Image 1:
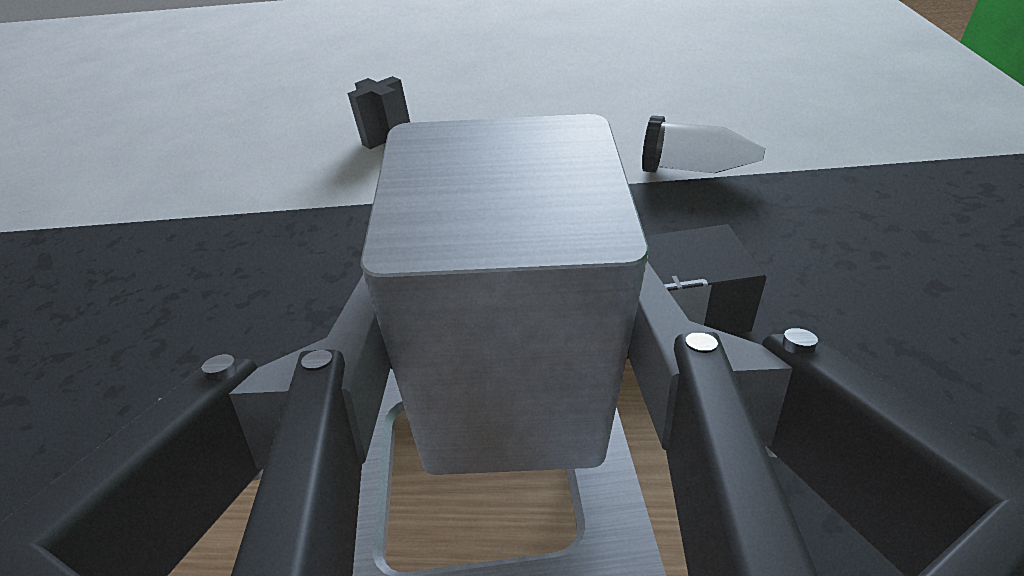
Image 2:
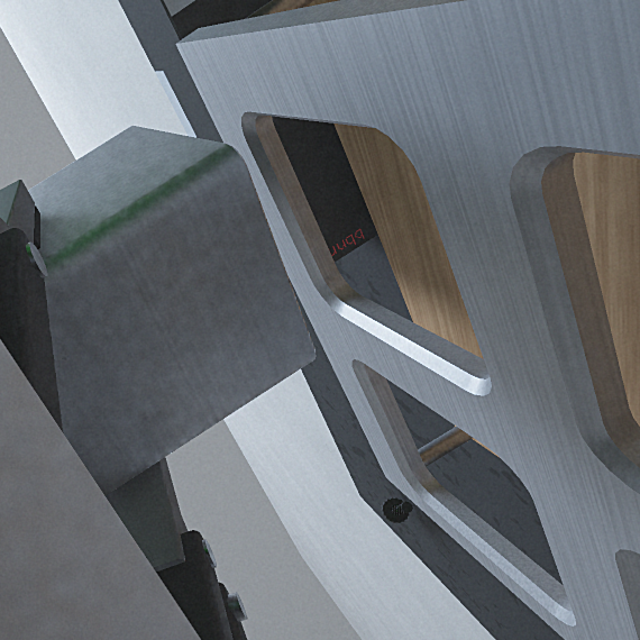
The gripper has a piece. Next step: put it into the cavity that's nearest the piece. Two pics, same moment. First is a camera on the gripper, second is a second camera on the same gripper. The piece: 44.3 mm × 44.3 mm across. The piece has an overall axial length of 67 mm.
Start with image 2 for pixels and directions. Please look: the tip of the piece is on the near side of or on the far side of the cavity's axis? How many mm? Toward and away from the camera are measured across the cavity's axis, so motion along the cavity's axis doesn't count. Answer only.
2 mm to the far side
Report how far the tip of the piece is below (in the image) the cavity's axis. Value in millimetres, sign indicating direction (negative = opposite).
-15
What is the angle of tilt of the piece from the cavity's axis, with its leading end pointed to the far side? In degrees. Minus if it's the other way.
6
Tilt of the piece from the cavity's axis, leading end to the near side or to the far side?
Far side
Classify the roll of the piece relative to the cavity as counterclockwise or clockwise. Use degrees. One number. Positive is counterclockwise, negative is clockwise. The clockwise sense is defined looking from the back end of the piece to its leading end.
-4
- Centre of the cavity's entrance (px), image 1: [475, 466]
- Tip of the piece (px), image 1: [510, 392]
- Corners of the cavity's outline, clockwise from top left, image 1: [391, 405], [550, 384], [581, 545], [378, 572]
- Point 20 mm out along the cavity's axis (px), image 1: [464, 423]
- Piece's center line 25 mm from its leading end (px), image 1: [508, 332]
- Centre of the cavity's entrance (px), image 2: [350, 242]
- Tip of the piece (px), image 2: [217, 234]
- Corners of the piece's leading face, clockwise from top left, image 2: [127, 123], [240, 144], [322, 365], [202, 289]
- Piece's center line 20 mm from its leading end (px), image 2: [130, 289]
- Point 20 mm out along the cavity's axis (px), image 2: [259, 301]
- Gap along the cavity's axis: 19 mm
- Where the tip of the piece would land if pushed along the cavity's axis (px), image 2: [301, 179]
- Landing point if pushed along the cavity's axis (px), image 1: [516, 433]
